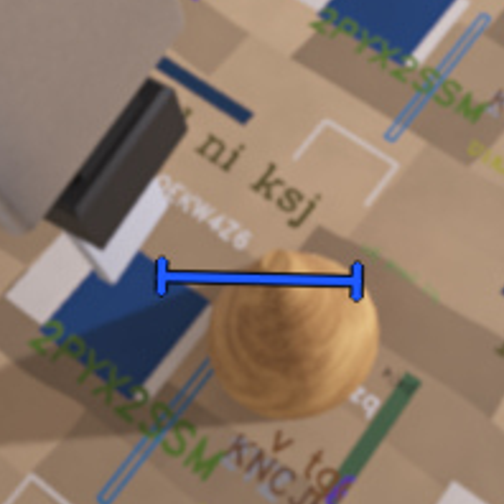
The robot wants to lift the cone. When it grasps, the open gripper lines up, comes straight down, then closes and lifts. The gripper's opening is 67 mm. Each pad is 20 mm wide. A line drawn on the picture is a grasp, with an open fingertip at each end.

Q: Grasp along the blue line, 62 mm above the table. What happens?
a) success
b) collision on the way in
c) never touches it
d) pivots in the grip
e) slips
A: a
